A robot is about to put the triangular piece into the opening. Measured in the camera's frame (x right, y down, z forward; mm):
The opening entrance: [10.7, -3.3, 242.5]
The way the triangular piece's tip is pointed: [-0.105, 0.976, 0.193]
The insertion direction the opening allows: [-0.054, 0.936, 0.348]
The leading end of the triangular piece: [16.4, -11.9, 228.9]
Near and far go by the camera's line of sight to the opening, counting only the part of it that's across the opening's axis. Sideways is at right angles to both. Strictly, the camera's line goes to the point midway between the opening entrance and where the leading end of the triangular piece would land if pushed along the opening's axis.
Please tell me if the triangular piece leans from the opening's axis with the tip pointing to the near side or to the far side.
Near side
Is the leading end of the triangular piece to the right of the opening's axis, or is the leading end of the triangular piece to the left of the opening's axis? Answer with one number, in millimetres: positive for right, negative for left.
5.8
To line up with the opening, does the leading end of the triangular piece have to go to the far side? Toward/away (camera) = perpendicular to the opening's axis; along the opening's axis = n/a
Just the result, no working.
Yes
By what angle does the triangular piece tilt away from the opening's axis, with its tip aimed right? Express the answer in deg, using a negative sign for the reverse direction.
-2
